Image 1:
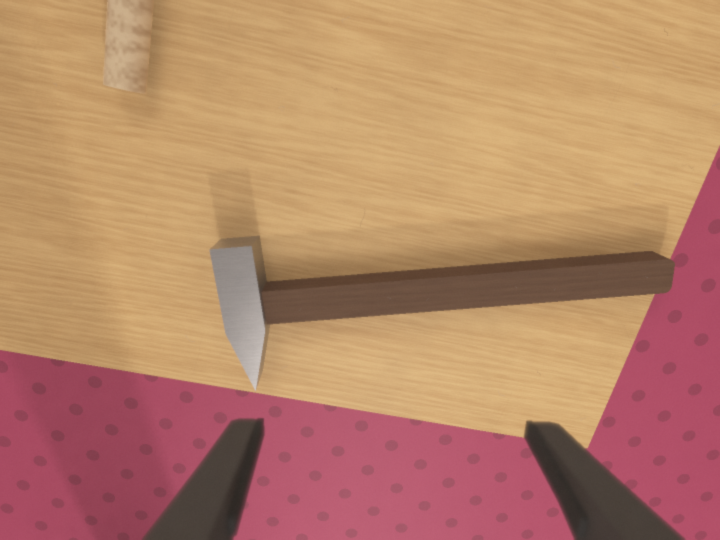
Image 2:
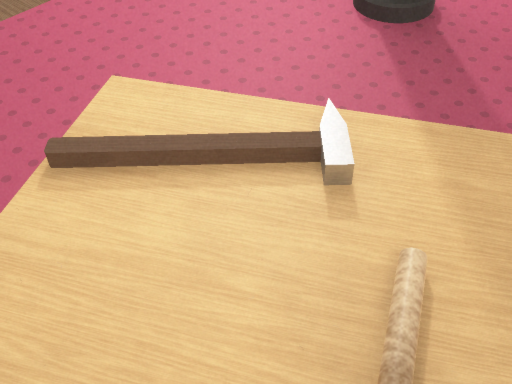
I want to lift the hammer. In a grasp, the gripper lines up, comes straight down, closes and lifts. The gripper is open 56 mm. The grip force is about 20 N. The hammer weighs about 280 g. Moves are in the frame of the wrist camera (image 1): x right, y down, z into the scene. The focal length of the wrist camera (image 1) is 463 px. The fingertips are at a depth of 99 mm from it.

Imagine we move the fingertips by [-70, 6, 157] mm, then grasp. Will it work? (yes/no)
yes

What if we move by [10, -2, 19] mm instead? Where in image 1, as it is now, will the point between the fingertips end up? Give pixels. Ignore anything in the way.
[428, 393]

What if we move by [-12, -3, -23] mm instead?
[335, 456]
